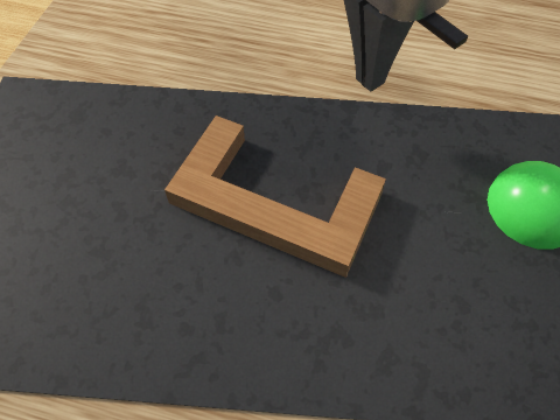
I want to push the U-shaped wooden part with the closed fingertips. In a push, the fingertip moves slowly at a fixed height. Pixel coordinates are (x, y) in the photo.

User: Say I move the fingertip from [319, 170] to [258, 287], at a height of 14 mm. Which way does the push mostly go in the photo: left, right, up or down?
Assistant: down

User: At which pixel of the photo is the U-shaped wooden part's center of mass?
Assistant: [270, 201]

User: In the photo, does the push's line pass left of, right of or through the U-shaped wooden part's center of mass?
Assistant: Right of it

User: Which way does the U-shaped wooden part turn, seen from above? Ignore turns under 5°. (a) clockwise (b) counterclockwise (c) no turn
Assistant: a
